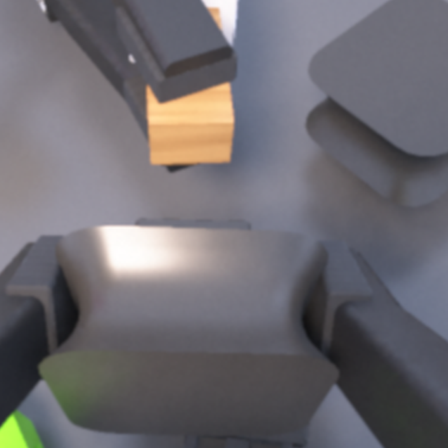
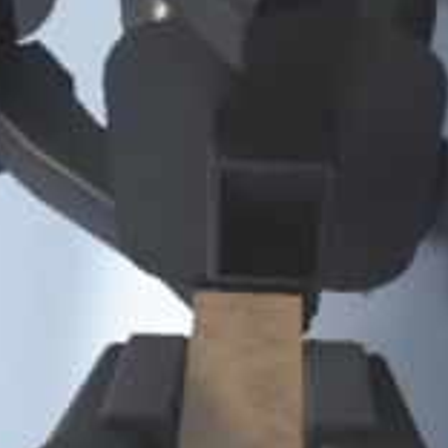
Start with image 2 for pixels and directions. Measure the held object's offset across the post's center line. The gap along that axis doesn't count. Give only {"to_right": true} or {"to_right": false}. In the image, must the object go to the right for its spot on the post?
{"to_right": false}
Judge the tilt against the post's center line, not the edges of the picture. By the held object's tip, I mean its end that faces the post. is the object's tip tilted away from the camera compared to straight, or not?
yes
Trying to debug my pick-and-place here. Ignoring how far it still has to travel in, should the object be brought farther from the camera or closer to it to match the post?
Farther
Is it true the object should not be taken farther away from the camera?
No
